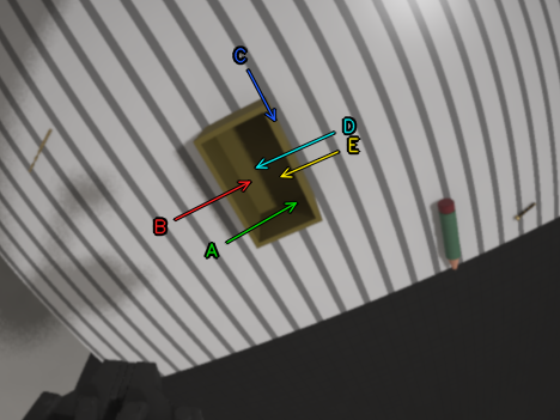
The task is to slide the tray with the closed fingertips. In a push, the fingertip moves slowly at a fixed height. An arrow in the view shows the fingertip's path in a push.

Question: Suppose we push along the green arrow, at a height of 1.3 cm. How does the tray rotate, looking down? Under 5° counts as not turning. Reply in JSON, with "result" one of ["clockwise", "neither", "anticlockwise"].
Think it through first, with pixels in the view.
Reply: The push goes from (227, 242) to (295, 203).
In the view, it goes mostly right.
The center of mass is at (261, 168).
The push's line passes below the center of mass.
Pushing right, below the center of mass, turns it counterclockwise.
Answer: {"result": "anticlockwise"}
